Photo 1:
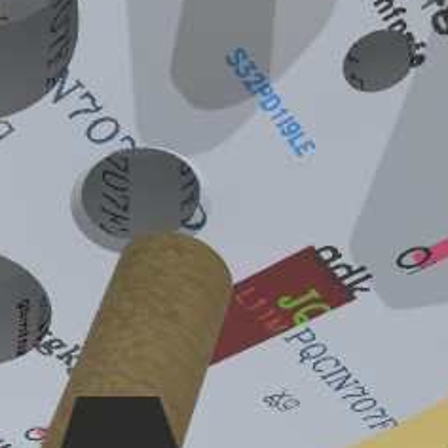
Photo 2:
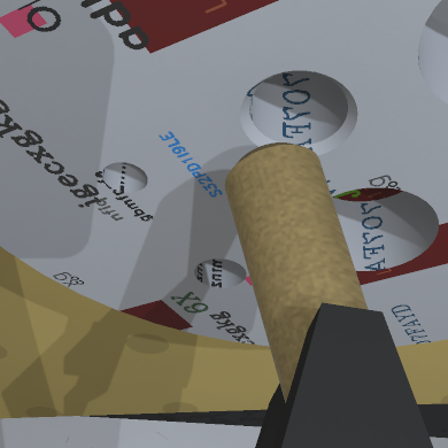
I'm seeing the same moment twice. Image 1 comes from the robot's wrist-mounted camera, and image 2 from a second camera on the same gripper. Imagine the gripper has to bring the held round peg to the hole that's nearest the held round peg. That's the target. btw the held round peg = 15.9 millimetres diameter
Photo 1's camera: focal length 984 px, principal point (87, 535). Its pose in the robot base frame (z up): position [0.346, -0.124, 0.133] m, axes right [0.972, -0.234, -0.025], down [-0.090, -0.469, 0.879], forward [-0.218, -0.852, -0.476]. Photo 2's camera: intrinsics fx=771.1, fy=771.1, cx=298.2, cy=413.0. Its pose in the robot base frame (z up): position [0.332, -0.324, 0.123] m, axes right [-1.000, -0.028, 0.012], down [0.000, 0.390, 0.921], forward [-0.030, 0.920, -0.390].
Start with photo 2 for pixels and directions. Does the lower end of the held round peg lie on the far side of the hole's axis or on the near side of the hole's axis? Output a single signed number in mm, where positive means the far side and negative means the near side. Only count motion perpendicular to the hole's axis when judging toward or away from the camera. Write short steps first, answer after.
Photo 2: tip at (269, 166), hole at (298, 117)
Photo 1: tip at (178, 268), hole at (140, 204)
Let g be the gap along the axis, d the offset away from photo 2's camera, and s the offset to the right in photo 2
s ≈ -4.9 mm
In photo 2 it looks 7.3 mm out along the axis: 0.72 g + 0.69 d + 0.02 s = 7.3
In photo 1 it looks 8.4 mm out along the axis: 0.68 g - 0.72 d + 0.15 s = 8.4
Solving: g = 11.8 mm, d = -1.6 mm
Answer: -1.6
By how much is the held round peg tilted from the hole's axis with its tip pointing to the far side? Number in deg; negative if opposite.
-7
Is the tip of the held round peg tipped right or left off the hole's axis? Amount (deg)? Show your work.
Tip at (269, 166)
20 mm back along its center line: (302, 274)
If it were straight, that would be at (269, 271)
The difference has a component of 33.2 px right
At about 6.5 px/mm, that's 33.2 / 6.5 = 5.1 mm
Its rear end leans asin(5.1 / 20) = 15° that way, so its tip points left
Answer: 15° left
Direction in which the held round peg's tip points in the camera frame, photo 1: [0.30, -0.82, 0.49]
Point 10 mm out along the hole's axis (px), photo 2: (299, 164)
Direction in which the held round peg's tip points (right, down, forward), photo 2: [-0.27, -0.93, 0.27]
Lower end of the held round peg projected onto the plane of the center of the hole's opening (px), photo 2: (269, 110)
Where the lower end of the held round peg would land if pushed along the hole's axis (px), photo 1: (176, 206)
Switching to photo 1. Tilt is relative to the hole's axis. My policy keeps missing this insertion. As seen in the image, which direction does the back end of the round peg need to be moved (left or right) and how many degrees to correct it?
Right, 16 degrees
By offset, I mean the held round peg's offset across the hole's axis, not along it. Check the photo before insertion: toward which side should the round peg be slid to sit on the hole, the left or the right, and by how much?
The left, 5.1 mm
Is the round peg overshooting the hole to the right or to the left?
right
